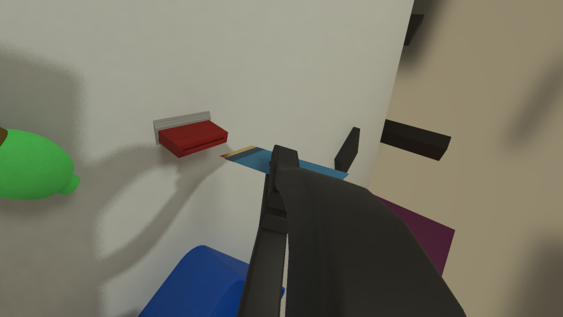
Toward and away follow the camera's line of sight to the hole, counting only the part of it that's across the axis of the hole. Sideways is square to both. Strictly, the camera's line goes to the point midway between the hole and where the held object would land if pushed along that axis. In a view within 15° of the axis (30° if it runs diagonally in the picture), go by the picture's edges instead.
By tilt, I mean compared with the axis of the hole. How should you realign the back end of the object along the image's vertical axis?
Tilt it down

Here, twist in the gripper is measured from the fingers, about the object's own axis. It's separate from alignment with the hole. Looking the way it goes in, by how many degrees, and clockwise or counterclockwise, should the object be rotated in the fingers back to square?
It should be rotated 5.3° clockwise back to square.

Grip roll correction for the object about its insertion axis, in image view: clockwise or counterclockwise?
clockwise

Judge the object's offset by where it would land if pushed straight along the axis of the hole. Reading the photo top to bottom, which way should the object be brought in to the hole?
Toward the bottom

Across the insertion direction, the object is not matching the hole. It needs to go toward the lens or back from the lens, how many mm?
Toward the lens, 10.6 mm.

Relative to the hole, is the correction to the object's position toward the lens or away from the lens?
Toward the lens

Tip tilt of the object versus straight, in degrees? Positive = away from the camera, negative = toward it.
+10.8°

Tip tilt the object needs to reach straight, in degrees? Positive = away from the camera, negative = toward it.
-10.8°
